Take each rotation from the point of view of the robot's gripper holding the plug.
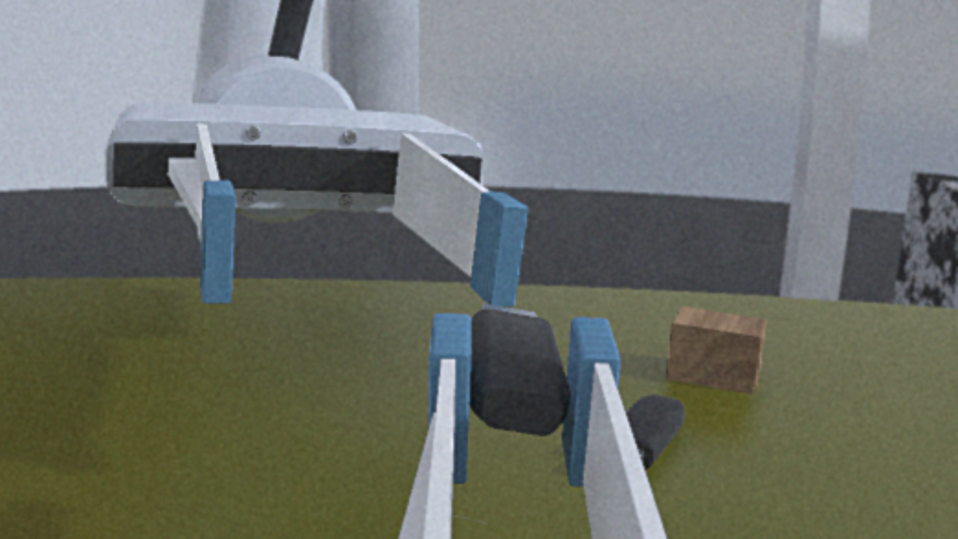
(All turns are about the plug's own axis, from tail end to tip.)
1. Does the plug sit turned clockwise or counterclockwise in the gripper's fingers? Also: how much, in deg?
clockwise, 9°

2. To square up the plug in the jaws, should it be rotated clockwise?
no
